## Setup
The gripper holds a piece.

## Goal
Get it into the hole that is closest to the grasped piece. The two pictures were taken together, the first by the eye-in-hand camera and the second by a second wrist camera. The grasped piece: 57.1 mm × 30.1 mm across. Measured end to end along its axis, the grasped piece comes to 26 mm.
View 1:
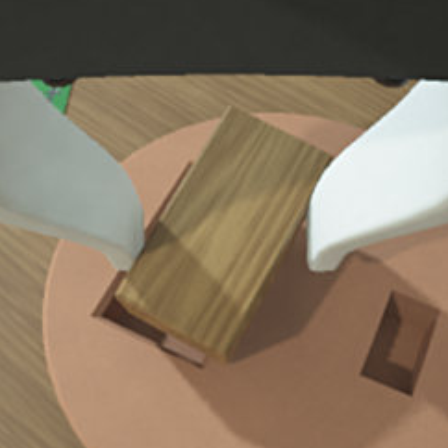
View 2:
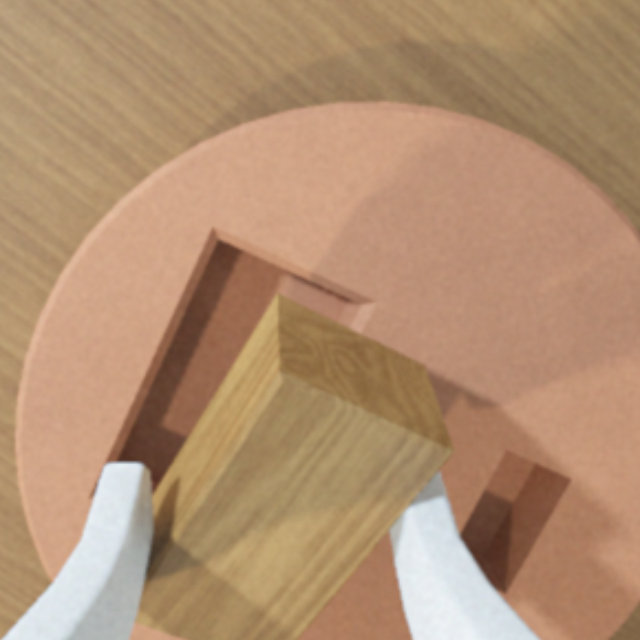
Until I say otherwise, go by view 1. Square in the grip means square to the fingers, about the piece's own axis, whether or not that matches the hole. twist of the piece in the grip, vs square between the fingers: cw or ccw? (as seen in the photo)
cw
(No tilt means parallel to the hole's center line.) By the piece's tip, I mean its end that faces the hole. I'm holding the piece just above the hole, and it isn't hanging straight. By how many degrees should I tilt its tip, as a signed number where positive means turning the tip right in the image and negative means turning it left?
-2°
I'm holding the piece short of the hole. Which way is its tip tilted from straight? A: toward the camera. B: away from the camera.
B
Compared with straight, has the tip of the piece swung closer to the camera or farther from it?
farther
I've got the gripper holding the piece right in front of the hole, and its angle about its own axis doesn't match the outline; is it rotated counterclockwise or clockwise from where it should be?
It's rotated 3° clockwise from where it should be.
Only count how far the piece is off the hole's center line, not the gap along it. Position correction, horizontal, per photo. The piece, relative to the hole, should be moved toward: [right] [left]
Left
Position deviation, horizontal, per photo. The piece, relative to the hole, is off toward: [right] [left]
Right
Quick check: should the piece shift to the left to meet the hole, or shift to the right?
It should shift to the left.
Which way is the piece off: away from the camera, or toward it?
toward
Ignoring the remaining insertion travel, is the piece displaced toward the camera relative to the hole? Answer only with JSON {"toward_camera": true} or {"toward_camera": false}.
{"toward_camera": true}
